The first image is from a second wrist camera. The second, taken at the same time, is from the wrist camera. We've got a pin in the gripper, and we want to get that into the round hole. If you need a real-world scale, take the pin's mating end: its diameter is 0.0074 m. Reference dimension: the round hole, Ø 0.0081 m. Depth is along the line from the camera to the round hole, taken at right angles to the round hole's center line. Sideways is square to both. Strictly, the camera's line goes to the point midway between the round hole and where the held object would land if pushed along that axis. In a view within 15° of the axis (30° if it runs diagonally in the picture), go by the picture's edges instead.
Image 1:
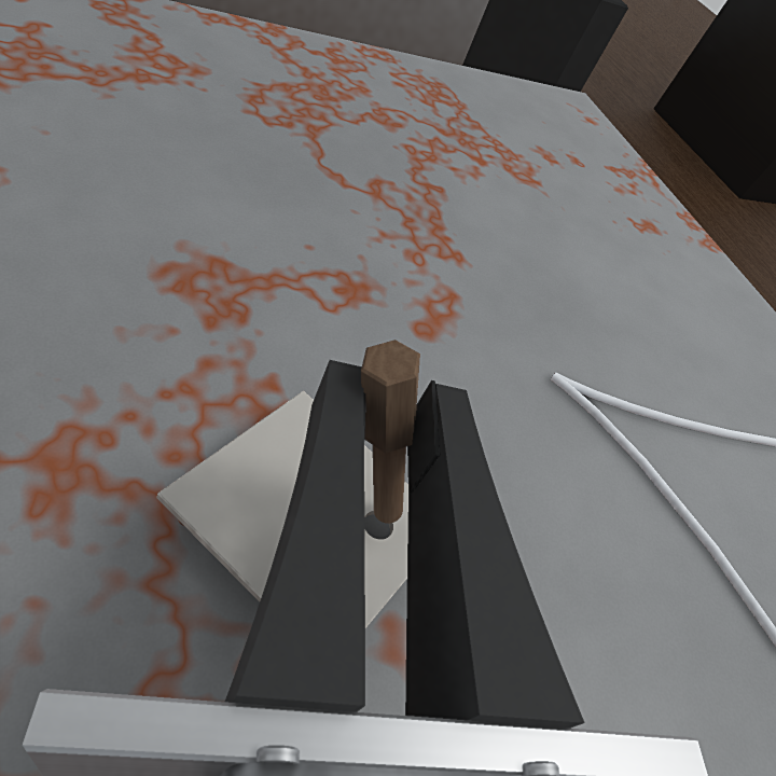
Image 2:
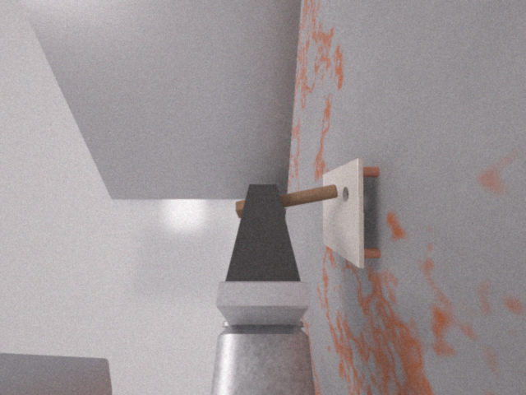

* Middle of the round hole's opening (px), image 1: (378, 524)
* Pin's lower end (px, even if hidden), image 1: (388, 511)
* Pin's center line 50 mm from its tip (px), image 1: (390, 382)
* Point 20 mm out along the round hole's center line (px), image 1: (405, 486)
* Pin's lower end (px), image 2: (336, 190)
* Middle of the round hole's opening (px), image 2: (345, 194)
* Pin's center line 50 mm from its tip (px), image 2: (248, 207)
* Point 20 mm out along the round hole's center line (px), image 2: (307, 194)
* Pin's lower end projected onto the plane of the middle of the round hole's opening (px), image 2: (345, 190)
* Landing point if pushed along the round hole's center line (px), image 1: (382, 519)

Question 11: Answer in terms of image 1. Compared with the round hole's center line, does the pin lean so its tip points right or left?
Right

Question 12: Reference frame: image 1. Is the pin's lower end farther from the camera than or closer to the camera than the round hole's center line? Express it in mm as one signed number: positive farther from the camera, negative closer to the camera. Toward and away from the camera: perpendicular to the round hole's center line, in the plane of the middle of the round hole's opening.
1.9

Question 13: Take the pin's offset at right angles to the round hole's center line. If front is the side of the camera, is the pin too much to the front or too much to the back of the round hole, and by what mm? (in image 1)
Too much to the back, 1.9 mm.

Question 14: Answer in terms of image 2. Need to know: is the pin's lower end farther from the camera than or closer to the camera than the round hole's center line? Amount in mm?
Farther, 0.2 mm

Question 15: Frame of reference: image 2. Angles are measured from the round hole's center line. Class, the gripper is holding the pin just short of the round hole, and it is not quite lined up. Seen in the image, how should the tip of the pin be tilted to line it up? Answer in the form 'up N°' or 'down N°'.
down 12°

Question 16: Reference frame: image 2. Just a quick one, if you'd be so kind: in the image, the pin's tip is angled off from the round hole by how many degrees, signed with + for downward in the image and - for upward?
-12°
